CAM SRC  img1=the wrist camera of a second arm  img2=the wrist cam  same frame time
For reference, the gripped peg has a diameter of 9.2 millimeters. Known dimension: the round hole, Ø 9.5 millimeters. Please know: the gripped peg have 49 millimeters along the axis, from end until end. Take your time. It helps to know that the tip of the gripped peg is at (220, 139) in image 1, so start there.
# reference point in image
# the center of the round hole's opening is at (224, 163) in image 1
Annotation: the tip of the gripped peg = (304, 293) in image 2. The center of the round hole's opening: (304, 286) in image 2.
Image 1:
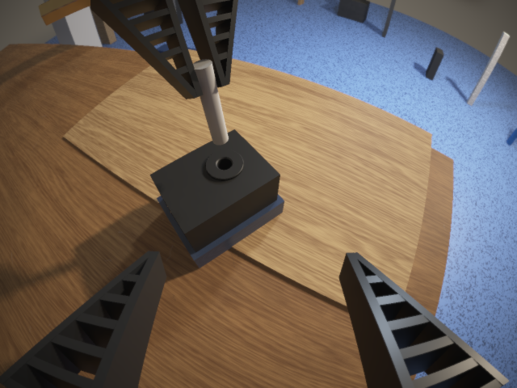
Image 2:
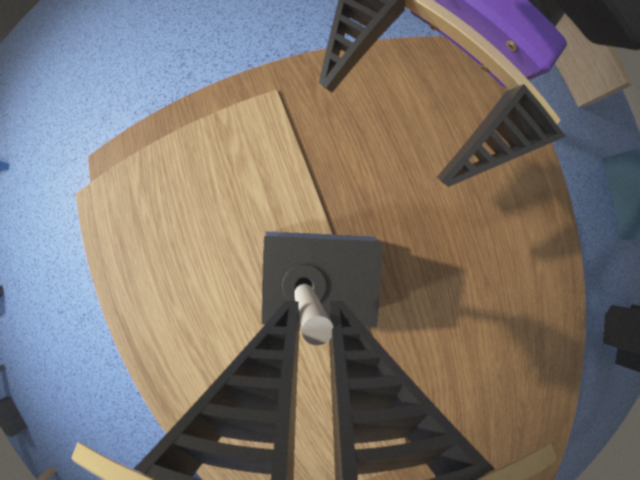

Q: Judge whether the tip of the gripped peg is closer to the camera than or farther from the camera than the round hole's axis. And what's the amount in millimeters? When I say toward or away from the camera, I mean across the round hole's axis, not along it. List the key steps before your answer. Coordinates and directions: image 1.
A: Tip at (220, 139), round hole at (224, 163)
Gap along the axis ≈ 21.7 mm
Pushed straight in, it lands at (224, 163)
Its miss has a component of 0.0 px farther from the camera
Scale that way ≈ 1.21 px/mm
Offset = 0.0 / 1.21 = 0.0 mm
=> 0.0 mm
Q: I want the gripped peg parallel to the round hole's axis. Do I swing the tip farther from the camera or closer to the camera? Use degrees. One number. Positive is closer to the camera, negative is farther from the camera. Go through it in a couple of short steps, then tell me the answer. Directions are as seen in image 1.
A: If it were straight, the gripped peg would be seen about 45° from end-on
It's seen about 45° from end-on
Its rear end leans 45 - 45 = 0°
=> 0
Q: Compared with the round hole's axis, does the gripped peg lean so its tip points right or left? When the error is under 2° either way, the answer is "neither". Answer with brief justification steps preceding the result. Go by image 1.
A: Tip at (220, 139)
30 mm back along its center line: (209, 97)
If it were straight, that would be at (214, 96)
The difference has a component of 4.8 px left
At about 2.06 px/mm, that's 4.8 / 2.06 = 2.3 mm
Its rear end leans asin(2.3 / 30) = 4° that way, so its tip points right
=> Right
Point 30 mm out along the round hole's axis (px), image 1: (219, 128)
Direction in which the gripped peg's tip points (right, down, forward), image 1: [0.07, 0.52, 0.85]
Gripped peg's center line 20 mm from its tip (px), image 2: (308, 304)
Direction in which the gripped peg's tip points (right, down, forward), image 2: [-0.13, -0.01, 0.99]
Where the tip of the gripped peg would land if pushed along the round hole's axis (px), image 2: (304, 286)
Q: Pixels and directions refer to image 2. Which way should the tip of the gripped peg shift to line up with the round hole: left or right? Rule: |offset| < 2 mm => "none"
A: none
